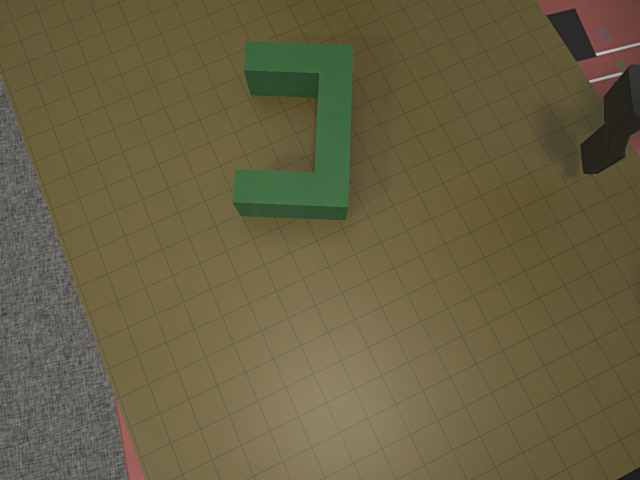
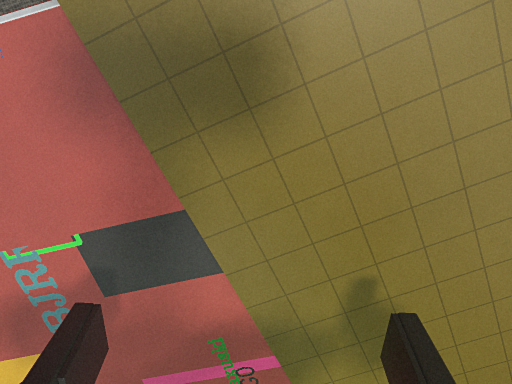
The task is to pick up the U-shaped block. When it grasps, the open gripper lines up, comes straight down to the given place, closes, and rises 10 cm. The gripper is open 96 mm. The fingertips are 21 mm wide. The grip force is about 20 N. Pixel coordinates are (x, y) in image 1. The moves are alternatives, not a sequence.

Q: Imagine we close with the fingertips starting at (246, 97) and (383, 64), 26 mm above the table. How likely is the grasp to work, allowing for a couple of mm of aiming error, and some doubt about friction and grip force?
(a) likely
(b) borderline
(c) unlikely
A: a

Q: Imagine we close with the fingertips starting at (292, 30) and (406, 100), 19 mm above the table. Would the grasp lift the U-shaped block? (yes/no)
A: no

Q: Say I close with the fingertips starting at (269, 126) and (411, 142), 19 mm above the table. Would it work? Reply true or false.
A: true

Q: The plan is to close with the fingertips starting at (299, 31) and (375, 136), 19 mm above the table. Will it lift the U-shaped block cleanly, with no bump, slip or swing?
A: No.

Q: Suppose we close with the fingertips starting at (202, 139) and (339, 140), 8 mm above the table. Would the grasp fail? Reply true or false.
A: true

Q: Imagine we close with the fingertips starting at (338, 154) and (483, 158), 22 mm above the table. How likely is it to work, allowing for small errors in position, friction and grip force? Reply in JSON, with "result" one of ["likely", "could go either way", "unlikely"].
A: {"result": "unlikely"}
